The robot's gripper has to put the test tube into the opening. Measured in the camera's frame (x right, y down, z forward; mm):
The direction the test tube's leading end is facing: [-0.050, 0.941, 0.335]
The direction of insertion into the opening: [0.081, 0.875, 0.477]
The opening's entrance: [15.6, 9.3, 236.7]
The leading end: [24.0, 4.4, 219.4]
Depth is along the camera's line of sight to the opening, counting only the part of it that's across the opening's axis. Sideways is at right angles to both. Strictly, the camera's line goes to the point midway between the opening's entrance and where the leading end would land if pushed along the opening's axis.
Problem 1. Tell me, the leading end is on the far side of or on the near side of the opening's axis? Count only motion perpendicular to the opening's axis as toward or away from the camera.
Near side
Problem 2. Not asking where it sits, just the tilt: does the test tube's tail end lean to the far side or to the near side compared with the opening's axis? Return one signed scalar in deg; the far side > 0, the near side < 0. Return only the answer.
9
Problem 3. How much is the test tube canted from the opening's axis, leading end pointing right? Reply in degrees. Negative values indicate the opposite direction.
-7
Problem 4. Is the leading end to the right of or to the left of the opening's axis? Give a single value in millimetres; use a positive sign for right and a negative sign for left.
10
